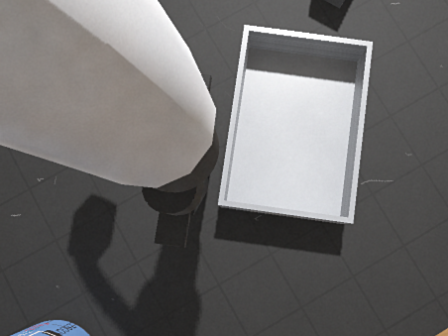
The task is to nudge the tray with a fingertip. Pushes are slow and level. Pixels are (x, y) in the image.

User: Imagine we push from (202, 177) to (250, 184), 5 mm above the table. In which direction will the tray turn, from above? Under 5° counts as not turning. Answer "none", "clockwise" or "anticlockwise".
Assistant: anticlockwise
